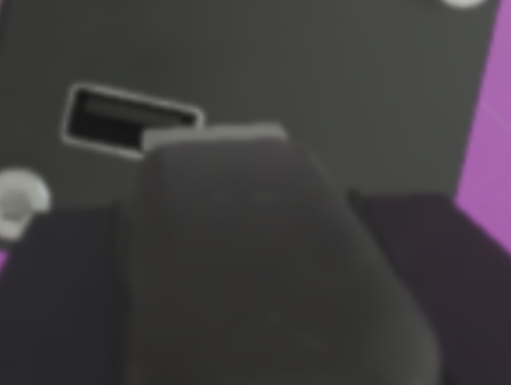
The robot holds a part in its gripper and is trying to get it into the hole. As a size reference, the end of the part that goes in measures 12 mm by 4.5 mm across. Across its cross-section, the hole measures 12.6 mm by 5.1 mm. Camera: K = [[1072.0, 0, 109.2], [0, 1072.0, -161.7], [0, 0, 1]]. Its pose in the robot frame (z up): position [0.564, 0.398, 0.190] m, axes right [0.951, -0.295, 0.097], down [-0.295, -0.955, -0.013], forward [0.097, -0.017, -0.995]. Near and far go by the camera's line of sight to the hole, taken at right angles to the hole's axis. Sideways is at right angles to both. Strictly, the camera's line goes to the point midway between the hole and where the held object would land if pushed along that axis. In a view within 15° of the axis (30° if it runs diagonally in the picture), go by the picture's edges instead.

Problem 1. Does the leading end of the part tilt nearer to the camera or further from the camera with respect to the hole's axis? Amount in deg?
Further, 4 degrees
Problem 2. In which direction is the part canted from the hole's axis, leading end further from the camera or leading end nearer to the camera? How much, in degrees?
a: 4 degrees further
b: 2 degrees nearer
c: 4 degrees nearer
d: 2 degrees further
a
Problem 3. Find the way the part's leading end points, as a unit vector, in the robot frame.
[0.10, -0.05, -0.99]
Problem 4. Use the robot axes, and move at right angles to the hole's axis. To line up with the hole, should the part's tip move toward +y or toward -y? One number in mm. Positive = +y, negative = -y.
2
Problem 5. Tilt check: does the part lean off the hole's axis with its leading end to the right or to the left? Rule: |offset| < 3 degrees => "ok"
Right
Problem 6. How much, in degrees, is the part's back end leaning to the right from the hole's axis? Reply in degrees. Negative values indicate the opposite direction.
-5
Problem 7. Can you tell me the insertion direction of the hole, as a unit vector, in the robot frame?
[0.00, 0.00, -1.00]
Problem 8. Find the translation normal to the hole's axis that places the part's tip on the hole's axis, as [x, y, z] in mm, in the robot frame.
[-5.8, 1.7, 0.0]
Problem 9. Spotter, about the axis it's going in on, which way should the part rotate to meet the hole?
Clockwise
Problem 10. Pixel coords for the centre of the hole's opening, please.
[132, 125]
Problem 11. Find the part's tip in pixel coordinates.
[213, 151]
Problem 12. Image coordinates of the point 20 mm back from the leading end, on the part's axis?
[236, 225]
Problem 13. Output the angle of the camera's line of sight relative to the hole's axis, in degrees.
16 degrees
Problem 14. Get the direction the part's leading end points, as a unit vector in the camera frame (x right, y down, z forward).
[0.02, 0.03, 1.00]
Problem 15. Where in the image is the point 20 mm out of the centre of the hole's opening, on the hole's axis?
[162, 189]
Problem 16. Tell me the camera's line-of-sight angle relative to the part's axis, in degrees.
15 degrees
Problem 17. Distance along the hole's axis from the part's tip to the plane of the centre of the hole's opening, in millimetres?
10 mm
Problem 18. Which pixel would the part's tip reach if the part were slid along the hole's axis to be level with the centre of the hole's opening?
[193, 122]
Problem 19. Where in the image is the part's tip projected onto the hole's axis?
[145, 154]
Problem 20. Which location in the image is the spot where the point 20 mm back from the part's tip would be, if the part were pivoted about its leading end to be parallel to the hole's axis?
[269, 231]
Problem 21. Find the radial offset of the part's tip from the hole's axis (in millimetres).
6 mm
